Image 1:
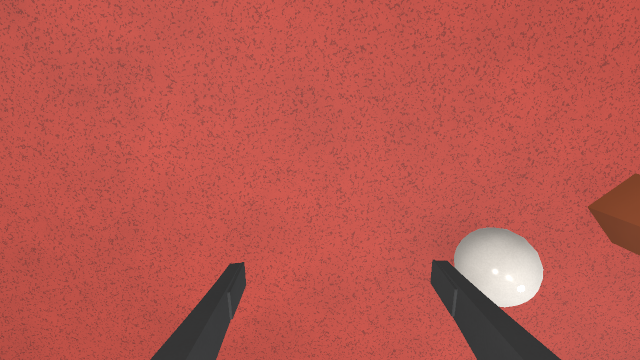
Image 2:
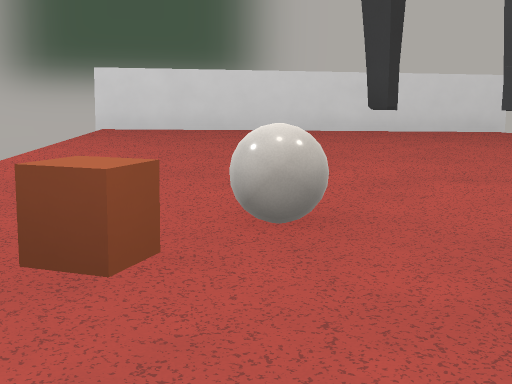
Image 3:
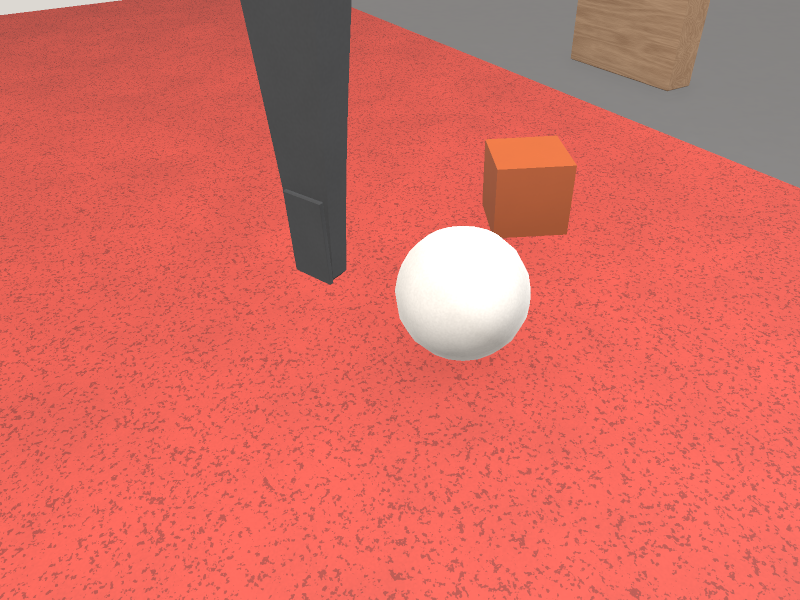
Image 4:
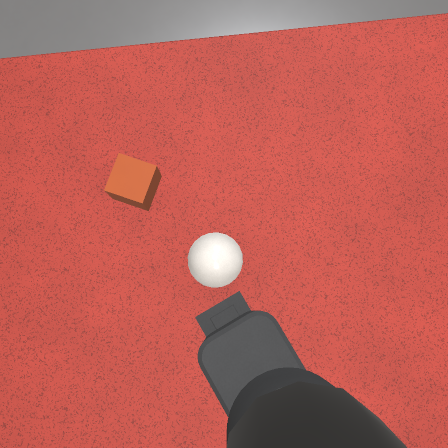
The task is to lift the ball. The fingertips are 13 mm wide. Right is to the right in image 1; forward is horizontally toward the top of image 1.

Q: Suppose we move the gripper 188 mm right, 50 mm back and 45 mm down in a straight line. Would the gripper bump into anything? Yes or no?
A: Yes
